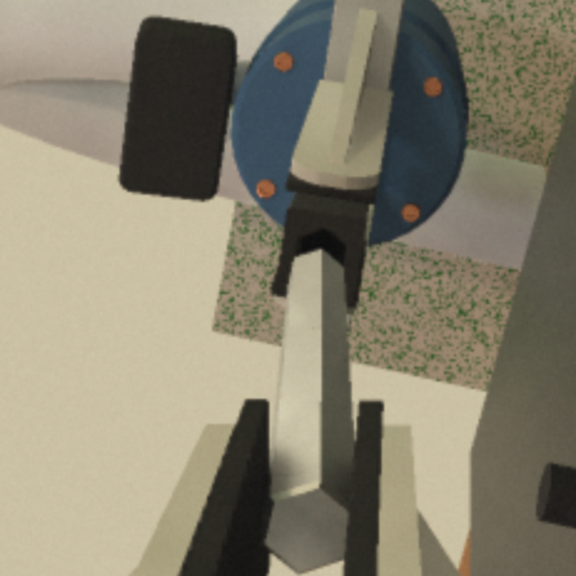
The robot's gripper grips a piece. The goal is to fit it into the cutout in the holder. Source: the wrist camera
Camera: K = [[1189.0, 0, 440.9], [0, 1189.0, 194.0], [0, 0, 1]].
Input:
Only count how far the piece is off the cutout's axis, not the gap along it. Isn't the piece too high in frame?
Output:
Yes

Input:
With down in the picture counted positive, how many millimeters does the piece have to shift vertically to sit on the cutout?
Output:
3.7 mm

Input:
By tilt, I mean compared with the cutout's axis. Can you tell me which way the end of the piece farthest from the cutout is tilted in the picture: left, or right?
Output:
Right

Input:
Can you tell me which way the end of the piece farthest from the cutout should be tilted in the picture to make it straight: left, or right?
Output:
Left

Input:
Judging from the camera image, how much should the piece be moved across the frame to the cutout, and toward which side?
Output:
1.2 mm toward the left
